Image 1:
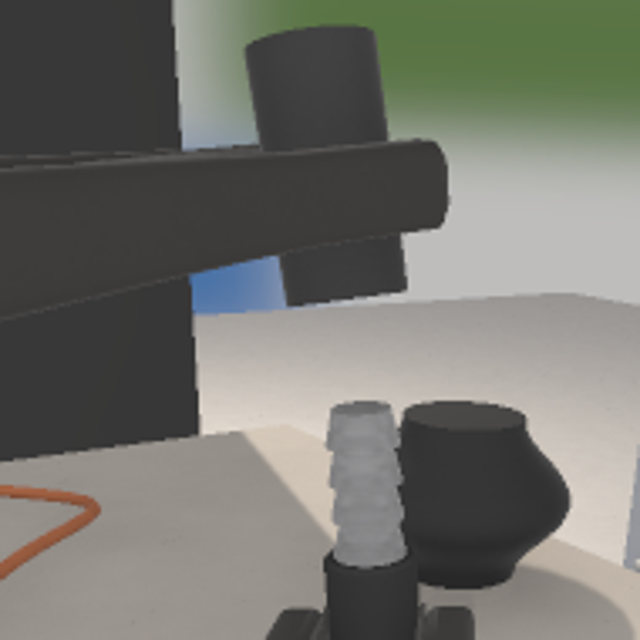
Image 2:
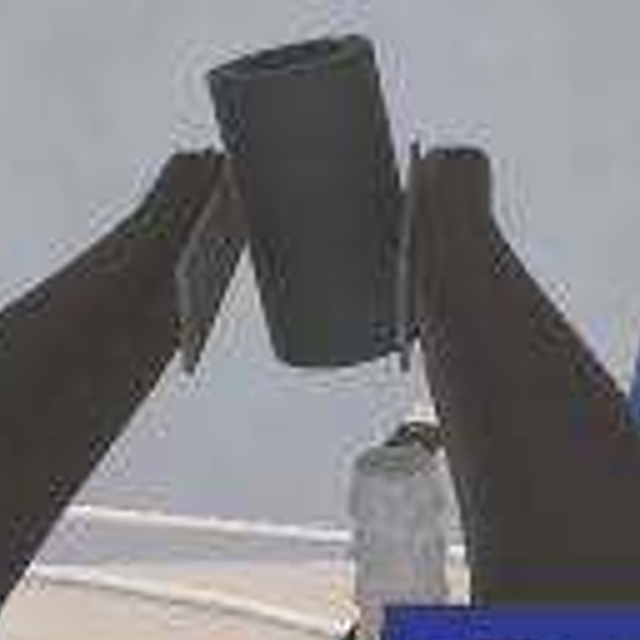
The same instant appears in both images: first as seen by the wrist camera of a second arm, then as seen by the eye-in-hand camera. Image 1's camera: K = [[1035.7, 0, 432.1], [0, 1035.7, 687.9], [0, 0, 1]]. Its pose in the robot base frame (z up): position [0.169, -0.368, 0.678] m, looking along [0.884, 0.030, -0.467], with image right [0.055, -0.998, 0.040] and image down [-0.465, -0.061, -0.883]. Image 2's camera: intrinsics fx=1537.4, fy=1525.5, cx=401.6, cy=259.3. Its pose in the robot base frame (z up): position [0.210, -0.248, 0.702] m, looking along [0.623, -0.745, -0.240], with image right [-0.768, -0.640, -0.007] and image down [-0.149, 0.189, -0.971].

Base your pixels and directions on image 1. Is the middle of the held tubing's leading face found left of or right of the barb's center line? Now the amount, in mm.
Left, 0.8 mm
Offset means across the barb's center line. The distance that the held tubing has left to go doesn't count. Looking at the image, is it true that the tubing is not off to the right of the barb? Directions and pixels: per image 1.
Yes
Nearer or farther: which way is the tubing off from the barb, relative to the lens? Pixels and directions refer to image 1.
Farther
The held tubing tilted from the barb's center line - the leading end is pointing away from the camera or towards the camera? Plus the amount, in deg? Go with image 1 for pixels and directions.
Towards, 7 degrees
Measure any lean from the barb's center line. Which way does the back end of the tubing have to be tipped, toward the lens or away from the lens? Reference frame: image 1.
Toward the lens
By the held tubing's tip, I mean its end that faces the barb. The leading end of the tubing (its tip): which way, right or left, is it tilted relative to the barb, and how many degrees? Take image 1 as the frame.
Right, 5°
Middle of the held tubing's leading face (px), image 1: (347, 299)
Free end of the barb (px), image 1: (360, 408)
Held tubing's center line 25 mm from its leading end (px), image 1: (313, 66)
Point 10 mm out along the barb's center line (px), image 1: (355, 324)
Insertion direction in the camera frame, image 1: [0.03, 0.88, 0.47]
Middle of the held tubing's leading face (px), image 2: (352, 338)
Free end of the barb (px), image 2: (394, 461)
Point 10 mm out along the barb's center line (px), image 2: (389, 364)
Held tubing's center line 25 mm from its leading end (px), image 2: (294, 82)
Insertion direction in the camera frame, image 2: [0.04, 0.95, 0.30]
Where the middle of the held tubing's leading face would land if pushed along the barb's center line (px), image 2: (359, 457)
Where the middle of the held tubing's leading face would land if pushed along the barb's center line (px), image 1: (354, 401)
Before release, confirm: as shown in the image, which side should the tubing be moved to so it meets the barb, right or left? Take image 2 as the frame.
Right
